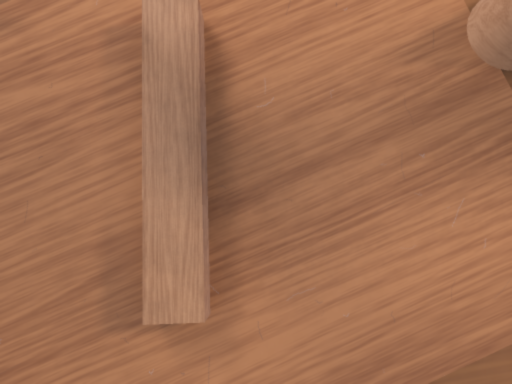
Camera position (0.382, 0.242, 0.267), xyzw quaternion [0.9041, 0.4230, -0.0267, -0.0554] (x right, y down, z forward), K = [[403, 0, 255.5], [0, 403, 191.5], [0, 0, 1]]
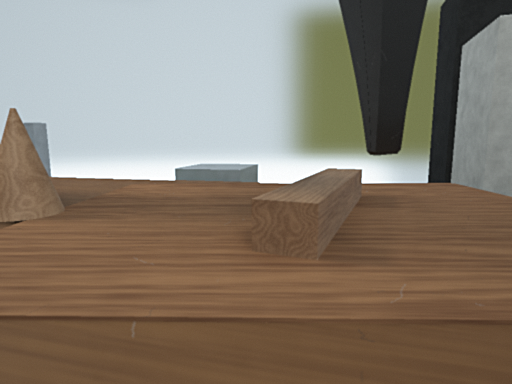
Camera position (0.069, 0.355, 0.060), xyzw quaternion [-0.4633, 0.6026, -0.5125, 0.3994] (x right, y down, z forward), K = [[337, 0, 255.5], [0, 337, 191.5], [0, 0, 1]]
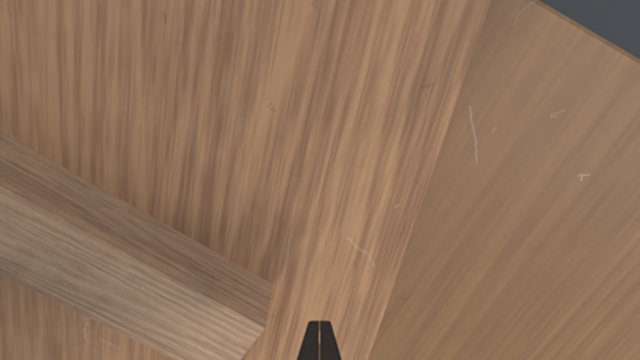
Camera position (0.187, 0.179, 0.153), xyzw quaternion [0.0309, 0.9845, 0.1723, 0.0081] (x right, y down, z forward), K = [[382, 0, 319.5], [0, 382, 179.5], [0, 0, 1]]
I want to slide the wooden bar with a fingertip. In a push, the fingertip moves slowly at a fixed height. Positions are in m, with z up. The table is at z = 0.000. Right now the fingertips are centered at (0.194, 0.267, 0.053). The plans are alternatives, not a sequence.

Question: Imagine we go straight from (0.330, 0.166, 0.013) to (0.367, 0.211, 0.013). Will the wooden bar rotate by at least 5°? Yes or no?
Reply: Yes

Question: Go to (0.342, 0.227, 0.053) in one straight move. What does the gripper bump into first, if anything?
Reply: Nothing

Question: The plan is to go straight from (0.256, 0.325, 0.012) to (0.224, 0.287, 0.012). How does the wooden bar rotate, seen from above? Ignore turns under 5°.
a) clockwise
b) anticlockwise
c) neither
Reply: b

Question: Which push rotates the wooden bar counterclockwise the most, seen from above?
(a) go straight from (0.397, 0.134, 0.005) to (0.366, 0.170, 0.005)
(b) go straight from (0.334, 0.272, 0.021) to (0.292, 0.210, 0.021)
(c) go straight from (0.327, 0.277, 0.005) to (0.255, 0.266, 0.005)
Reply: (c)

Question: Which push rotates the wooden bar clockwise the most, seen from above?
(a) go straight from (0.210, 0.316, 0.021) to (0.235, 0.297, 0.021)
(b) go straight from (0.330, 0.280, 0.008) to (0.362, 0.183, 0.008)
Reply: (b)

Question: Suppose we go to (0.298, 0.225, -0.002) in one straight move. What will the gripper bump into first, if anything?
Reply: The wooden bar
